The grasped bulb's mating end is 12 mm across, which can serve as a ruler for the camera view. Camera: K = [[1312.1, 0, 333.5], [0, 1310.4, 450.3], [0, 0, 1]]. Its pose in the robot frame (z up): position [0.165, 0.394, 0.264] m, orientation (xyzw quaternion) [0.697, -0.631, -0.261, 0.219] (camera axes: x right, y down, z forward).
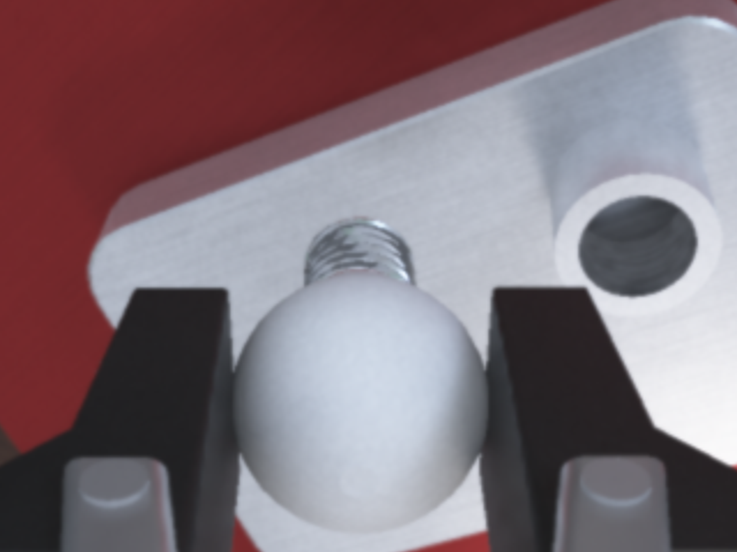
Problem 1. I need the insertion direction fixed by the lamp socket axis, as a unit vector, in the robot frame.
[0.00, 0.00, -1.00]
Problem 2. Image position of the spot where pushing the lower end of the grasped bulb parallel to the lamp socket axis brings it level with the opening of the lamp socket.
(363, 237)
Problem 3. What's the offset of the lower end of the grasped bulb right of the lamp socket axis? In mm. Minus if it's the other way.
-30
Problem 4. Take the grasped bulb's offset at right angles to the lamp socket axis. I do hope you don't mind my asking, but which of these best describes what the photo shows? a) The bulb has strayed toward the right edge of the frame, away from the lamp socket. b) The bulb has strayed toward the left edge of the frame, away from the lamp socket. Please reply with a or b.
b
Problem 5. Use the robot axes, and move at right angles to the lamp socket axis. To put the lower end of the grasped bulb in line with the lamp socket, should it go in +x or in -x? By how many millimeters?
2 mm +x
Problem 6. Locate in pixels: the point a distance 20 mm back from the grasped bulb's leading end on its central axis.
(359, 367)
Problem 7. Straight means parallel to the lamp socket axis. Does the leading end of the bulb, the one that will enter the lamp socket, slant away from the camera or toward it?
away
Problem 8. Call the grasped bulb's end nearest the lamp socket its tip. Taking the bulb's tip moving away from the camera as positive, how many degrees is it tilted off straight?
3°
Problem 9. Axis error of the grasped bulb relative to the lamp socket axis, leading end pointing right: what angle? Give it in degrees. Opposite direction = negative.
-4
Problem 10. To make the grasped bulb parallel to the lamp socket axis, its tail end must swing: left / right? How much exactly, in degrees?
4° left
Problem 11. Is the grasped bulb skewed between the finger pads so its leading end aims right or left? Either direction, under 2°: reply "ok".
ok
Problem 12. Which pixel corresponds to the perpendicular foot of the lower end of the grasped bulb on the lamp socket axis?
(642, 276)
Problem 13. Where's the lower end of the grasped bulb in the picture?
(359, 265)
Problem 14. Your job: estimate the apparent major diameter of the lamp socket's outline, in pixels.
121
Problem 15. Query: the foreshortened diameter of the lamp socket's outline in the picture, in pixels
100
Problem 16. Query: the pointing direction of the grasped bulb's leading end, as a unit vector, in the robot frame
[-0.06, 0.07, -1.00]
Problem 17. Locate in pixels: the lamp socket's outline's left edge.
(578, 250)
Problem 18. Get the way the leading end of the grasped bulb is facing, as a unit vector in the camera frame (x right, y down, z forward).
[0.02, -0.59, 0.80]
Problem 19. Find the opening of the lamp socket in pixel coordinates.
(637, 248)
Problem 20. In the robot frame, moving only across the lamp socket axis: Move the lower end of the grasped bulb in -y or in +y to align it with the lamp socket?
-y
